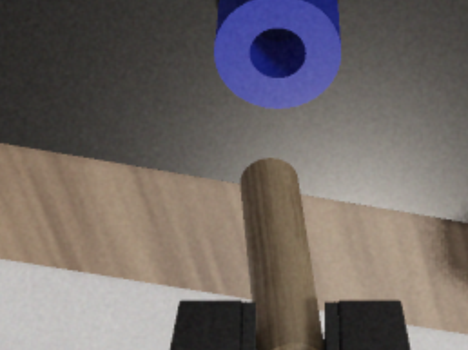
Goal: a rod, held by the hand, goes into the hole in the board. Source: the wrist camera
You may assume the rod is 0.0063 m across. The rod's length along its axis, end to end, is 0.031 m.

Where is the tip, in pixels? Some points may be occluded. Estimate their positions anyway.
x=268, y=177

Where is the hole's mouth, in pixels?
x=277, y=53

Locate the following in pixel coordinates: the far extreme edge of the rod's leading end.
x=268, y=195

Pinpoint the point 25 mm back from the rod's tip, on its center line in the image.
x=288, y=331

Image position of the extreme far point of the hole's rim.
x=277, y=78

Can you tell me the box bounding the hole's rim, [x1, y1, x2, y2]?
[249, 27, 306, 78]

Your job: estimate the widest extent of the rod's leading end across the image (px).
43 px

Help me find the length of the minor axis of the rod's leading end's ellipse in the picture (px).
35 px

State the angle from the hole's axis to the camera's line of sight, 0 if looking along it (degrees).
28 degrees

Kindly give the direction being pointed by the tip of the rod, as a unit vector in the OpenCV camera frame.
[-0.09, -0.54, 0.84]

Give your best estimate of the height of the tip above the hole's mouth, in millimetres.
26.0 mm

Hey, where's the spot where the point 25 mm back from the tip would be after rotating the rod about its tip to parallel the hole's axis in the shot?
x=265, y=323

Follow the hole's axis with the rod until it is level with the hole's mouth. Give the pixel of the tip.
x=271, y=64

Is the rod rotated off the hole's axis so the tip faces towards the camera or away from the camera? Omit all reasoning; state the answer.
towards

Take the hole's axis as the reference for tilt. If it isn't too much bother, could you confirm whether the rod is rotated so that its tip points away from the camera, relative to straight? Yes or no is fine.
No

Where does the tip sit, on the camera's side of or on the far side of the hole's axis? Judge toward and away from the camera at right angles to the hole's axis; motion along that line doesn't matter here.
far side

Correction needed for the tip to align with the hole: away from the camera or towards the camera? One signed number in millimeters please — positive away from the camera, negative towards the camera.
-1.5

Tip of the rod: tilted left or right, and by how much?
Left by 5°
